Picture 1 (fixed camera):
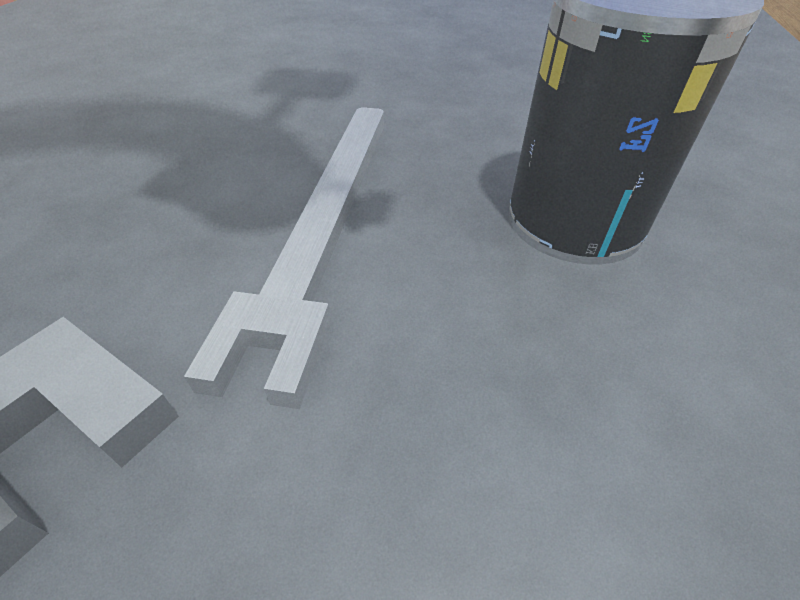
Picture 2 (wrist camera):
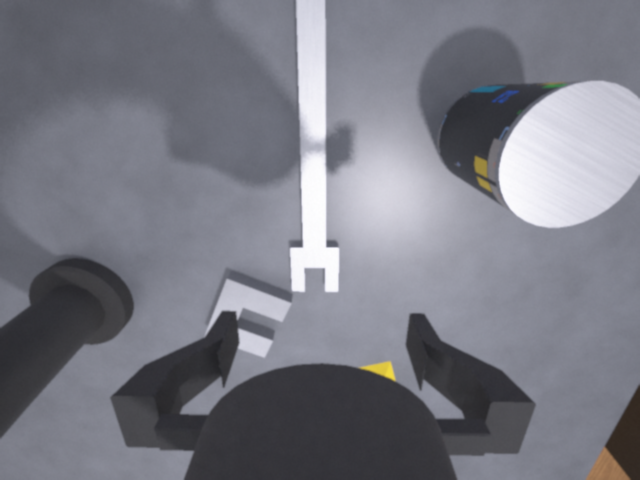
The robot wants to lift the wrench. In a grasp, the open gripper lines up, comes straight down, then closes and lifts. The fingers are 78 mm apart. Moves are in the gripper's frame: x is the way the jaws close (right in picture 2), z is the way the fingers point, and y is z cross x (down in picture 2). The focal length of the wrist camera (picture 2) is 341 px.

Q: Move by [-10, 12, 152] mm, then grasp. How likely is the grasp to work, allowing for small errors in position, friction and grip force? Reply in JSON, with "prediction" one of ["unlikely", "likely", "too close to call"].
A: {"prediction": "too close to call"}
